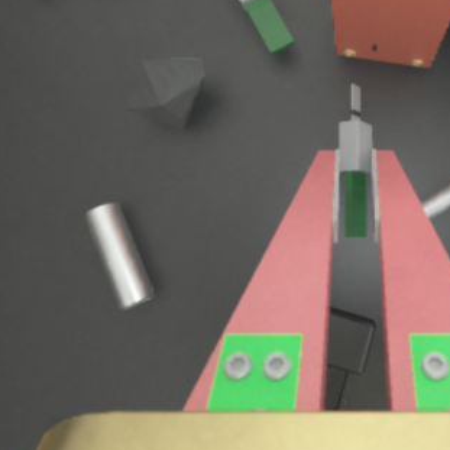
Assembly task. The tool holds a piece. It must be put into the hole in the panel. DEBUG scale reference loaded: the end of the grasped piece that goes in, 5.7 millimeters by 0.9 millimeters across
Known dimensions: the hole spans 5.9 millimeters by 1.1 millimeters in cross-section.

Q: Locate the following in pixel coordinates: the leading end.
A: (355, 86)
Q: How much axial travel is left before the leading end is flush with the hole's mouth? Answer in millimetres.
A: 15.4 mm
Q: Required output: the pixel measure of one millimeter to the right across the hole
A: 2.7
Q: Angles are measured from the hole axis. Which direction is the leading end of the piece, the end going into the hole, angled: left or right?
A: left
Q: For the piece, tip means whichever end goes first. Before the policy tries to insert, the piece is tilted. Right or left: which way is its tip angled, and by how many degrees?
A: Left, 9 degrees
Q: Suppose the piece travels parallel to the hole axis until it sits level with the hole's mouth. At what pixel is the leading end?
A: (362, 46)
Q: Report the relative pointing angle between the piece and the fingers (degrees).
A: 45 degrees
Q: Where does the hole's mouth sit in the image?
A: (374, 47)
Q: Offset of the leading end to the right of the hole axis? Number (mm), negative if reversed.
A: -4.5
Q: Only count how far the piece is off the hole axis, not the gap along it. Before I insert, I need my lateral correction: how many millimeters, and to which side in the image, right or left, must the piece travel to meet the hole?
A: 4.5 mm, right
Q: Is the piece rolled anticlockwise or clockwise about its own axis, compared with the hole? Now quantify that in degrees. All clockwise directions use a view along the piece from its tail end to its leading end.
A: Unclear from this view: somewhere between 2 degrees anticlockwise and 45 degrees anticlockwise. A closer look or another angle would help.
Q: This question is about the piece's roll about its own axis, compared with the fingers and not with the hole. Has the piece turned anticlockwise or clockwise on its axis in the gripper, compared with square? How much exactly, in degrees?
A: Hard to tell from this view: probably between 6 degrees anticlockwise and 49 degrees anticlockwise. I'd look again from closer, or from another side.
